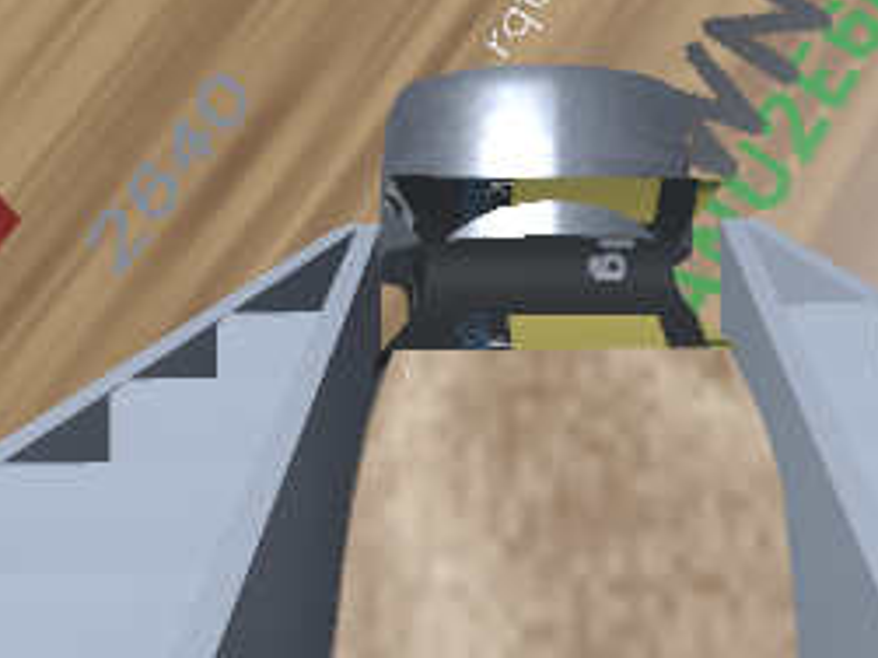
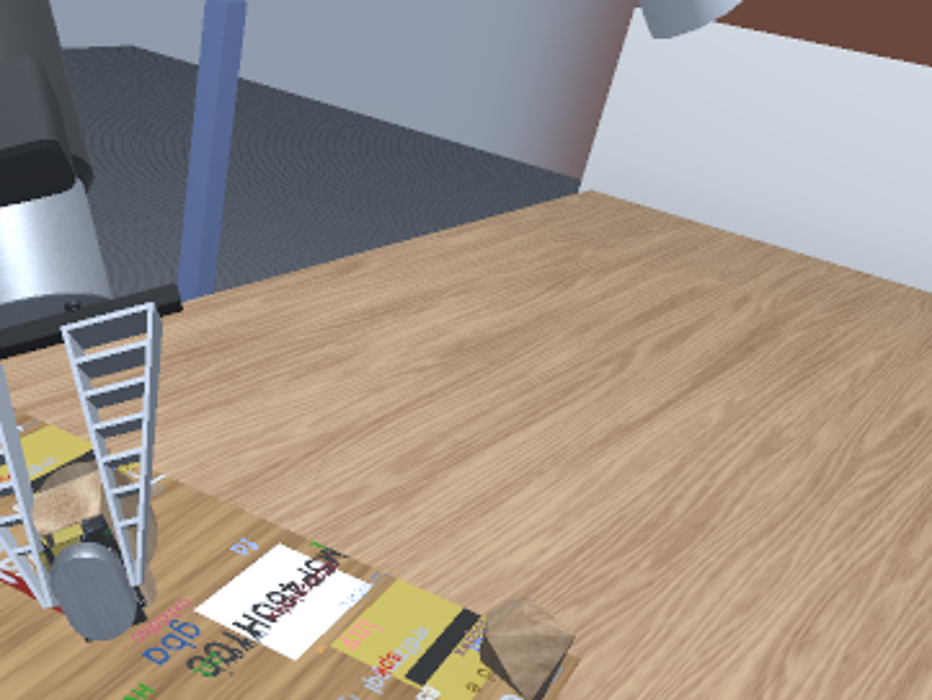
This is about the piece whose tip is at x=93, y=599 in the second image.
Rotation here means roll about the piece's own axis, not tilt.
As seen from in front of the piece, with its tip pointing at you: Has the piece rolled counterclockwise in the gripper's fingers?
yes
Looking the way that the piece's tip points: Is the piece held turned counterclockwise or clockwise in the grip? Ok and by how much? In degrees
clockwise, 7 deg
